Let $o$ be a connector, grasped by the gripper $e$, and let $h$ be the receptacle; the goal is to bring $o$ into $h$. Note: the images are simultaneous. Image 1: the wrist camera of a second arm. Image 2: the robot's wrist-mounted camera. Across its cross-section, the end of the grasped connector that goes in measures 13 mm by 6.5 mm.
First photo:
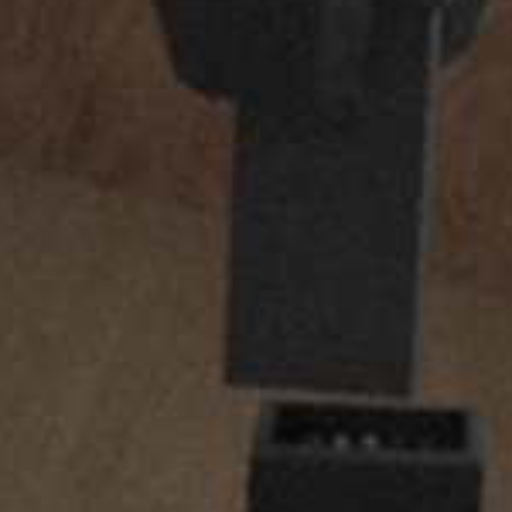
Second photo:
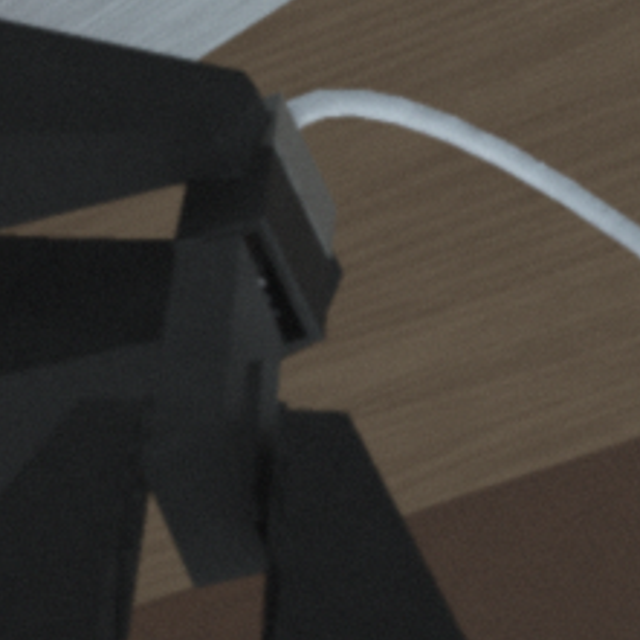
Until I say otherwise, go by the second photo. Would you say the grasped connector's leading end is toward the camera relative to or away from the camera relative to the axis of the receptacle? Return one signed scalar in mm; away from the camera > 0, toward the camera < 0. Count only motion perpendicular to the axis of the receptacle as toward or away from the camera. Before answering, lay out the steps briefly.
The second photo: tip at (230, 292), receptacle at (249, 295)
The first photo: tip at (323, 378), receptacle at (370, 426)
Let g be the gap along the axis, d the offset away from the second photo's camera, and s the offset to the right in the second photo
s ≈ -1.9 mm
In the second photo it looks 0.0 mm out along the axis: 0.63 g + 0.78 d + 0.01 s = 0.0
In the first photo it looks 3.2 mm out along the axis: 0.92 g - 0.21 d + 0.34 s = 3.2
Solving: g = 3.5 mm, d = -2.8 mm
Final answer: -2.8
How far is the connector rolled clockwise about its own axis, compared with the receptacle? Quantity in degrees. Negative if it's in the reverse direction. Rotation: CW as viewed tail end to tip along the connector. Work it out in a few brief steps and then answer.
Across its tip, its midline runs from (198, 300) to (262, 284)
Matched to the receptacle, that would run from (199, 302) to (261, 282)
So it's rolled about 5° clockwise
Final answer: 5
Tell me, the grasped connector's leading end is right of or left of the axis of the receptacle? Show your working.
Tip at (230, 292), receptacle at (249, 295)
Gap along the axis ≈ 3.6 mm
Pushed straight in, it lands at (233, 269)
Its miss has a component of 19.5 px left
Scale that way ≈ 10.1 px/mm
Offset = 19.5 / 10.1 = 1.9 mm
Final answer: Left
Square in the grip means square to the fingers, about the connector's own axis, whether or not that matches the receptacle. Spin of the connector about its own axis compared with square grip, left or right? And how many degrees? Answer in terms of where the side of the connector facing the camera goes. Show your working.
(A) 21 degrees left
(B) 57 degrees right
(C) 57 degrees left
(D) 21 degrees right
Across its tip, its midline runs from (198, 300) to (262, 284)
Square in the fingers, that would run from (196, 290) to (263, 294)
So it's rolled about 21° left
Final answer: A
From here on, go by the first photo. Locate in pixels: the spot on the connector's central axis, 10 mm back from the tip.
(330, 239)
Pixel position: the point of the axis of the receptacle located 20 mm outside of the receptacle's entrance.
(385, 153)
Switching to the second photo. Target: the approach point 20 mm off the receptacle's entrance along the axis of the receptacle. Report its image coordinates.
(228, 439)
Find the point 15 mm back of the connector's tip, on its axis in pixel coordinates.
(218, 398)
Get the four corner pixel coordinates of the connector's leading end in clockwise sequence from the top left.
(176, 247), (241, 231), (282, 336), (219, 351)
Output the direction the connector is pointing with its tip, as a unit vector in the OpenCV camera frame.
[-0.01, -0.41, 0.91]
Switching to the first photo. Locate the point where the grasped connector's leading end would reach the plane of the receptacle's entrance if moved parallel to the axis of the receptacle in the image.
(320, 426)
